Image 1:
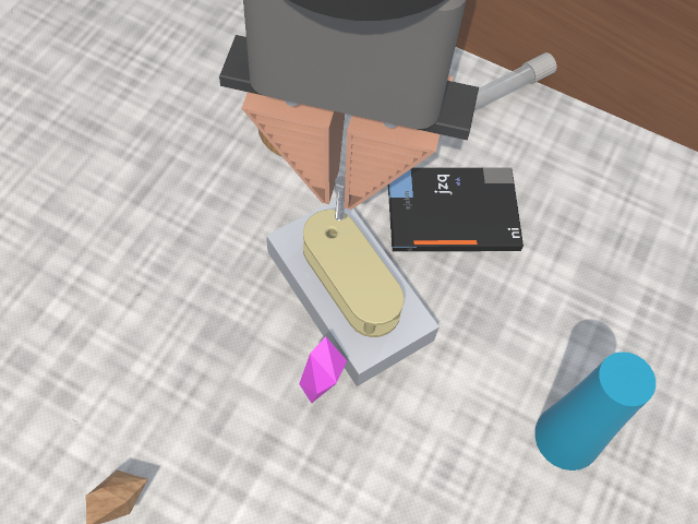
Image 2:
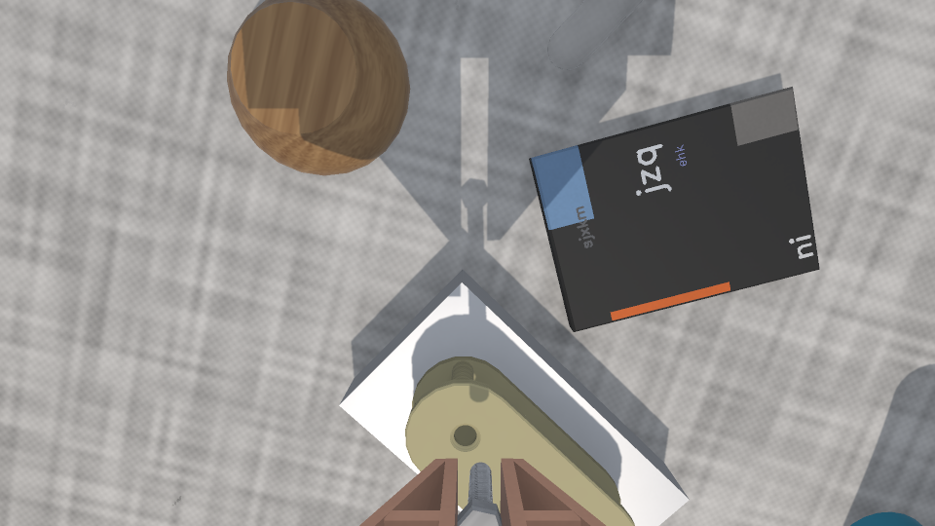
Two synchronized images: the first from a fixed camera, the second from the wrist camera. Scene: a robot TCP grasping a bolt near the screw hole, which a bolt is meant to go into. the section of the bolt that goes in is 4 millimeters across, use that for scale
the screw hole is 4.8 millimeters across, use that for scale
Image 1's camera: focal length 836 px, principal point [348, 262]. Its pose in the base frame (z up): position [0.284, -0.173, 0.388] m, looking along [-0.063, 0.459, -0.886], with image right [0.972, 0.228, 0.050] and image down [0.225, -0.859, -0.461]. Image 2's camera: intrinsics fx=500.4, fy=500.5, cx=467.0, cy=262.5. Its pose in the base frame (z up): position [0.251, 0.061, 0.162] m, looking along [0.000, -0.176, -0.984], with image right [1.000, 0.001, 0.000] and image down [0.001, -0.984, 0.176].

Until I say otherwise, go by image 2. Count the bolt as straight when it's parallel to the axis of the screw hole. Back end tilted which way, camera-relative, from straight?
Toward the camera.

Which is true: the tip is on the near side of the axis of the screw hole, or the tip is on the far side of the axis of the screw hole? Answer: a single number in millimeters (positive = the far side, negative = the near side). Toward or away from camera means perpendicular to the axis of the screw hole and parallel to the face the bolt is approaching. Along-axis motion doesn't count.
-1

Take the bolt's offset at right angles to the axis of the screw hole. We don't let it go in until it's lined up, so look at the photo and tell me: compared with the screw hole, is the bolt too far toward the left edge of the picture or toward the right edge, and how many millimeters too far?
Toward the right edge, 3 mm

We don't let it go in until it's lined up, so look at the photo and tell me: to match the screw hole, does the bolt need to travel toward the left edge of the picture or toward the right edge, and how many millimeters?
Toward the left edge, 3 mm
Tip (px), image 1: [339, 217]
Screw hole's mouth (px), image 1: [331, 232]
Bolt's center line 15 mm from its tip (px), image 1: [341, 192]
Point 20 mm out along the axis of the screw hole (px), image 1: [333, 209]
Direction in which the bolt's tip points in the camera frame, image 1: [-0.07, 0.64, 0.76]
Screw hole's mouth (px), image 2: [465, 437]
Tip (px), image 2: [480, 472]
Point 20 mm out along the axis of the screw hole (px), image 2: [464, 498]
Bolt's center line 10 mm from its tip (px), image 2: [480, 495]
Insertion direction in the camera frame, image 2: [0.00, -0.18, 0.98]
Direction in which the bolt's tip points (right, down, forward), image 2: [0.03, 0.04, 1.00]
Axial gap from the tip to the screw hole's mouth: 13 mm
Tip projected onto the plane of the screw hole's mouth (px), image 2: [479, 435]
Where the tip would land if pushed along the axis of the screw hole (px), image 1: [338, 232]
